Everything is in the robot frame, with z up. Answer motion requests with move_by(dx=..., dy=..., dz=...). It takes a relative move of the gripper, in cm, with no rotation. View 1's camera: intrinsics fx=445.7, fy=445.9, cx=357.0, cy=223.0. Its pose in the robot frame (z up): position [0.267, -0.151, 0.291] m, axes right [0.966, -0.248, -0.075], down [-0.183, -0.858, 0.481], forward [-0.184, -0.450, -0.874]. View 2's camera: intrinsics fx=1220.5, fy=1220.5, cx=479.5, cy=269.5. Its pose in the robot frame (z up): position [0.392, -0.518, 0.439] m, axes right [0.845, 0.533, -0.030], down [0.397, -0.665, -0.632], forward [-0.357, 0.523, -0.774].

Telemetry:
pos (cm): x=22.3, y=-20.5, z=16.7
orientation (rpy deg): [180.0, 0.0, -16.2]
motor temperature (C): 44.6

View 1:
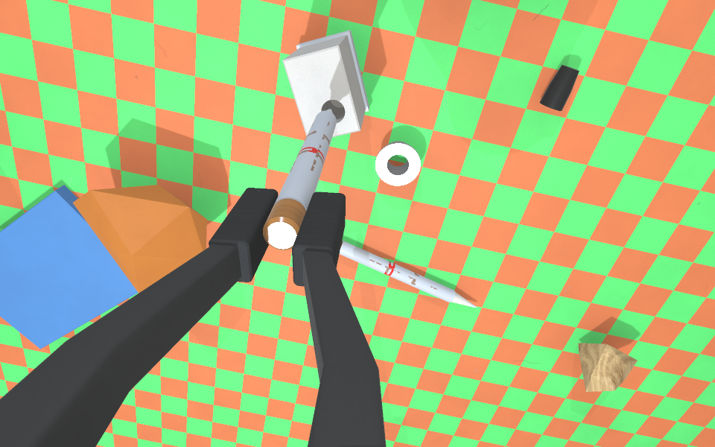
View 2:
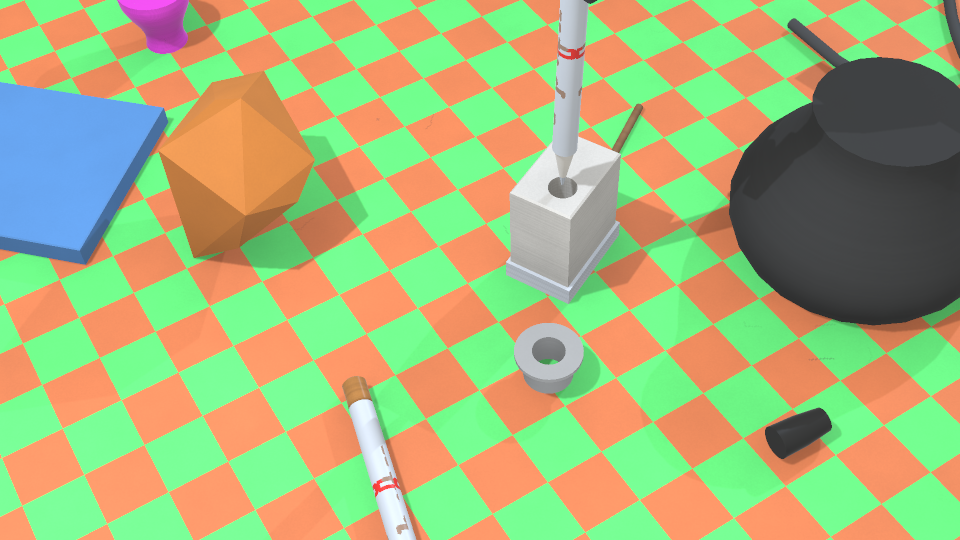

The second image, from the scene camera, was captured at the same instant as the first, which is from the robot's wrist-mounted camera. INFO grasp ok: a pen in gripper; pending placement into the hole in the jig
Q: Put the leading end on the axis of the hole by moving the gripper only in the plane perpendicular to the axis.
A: move_by(dx=0.1, dy=-0.2, dz=0.0)
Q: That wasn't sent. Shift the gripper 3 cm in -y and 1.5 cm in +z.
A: move_by(dx=0.0, dy=-3.0, dz=1.5)
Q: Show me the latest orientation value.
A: [180.0, 0.0, -16.2]
